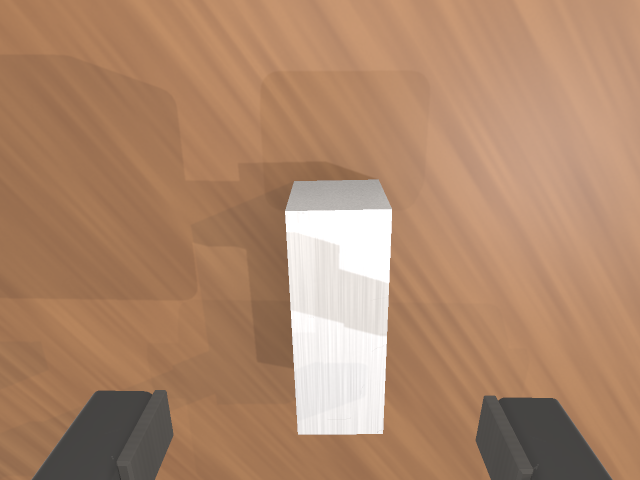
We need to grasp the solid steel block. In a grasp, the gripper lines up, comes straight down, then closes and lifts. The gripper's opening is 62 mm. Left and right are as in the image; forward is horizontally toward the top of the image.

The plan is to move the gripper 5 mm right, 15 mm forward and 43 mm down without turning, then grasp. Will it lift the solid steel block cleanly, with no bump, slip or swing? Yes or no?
Yes

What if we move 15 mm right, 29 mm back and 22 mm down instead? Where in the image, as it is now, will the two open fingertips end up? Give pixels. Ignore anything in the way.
(265, 434) and (492, 438)

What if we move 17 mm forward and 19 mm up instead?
(110, 420) and (539, 428)

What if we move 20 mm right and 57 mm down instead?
(291, 281) and (482, 284)
